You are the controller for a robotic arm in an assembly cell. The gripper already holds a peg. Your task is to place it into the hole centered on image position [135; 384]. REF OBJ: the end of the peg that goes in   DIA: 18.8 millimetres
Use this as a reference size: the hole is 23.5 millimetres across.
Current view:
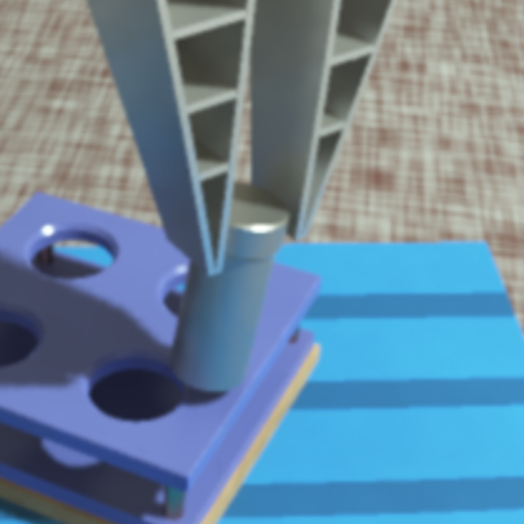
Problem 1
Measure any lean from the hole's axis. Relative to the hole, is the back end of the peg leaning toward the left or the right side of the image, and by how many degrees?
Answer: Toward the right side, 8 degrees
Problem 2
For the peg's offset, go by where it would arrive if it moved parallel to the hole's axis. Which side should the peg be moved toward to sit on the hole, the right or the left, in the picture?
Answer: left
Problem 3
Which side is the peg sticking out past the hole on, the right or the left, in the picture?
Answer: right
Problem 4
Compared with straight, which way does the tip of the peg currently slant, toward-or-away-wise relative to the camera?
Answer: Toward the camera
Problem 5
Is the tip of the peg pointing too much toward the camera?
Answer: Yes
